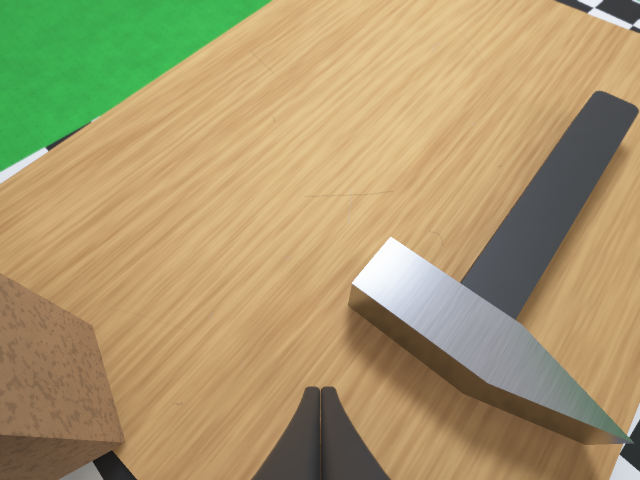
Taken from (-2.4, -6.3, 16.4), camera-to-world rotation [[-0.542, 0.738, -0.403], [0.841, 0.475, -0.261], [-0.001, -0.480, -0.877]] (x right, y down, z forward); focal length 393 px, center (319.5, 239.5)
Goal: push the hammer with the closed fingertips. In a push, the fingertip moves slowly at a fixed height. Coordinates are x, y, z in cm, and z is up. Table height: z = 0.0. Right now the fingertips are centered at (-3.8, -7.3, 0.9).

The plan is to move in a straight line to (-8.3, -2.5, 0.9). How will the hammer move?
It slides, and turns counterclockwise by about 20° (seen from above).

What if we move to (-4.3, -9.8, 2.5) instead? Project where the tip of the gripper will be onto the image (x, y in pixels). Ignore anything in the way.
(268, 341)

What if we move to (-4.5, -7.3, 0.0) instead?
(329, 388)

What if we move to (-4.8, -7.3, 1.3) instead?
(335, 374)
